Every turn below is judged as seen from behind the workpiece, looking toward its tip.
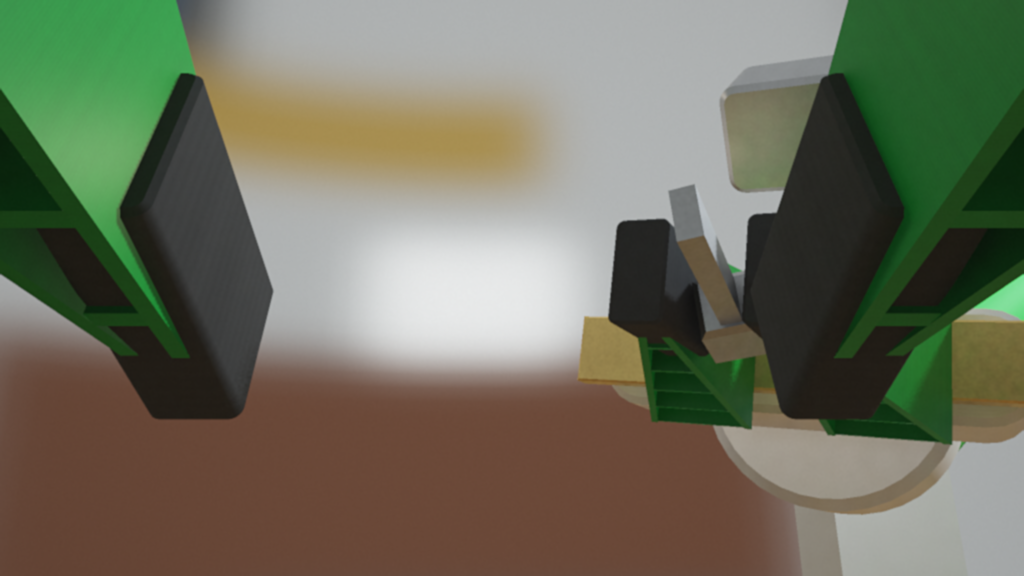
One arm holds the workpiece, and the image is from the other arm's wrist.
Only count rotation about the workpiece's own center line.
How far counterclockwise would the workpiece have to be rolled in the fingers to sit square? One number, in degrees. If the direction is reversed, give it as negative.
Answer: 15
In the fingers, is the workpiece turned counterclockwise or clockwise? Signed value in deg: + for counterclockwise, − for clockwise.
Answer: -15
